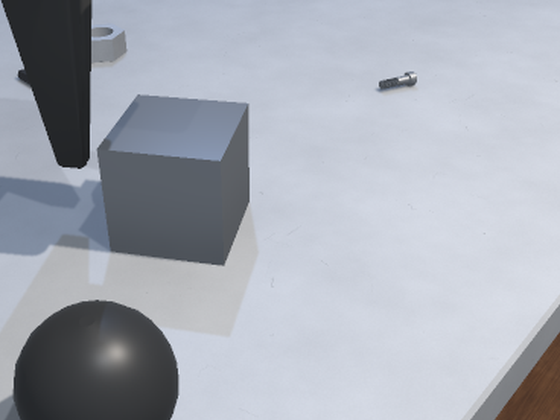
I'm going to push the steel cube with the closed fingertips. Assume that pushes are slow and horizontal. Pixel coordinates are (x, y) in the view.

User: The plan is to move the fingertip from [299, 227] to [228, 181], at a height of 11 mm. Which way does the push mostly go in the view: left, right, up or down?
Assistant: left

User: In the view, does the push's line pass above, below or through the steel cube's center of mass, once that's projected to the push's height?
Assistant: Above it

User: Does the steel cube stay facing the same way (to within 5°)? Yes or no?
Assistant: No
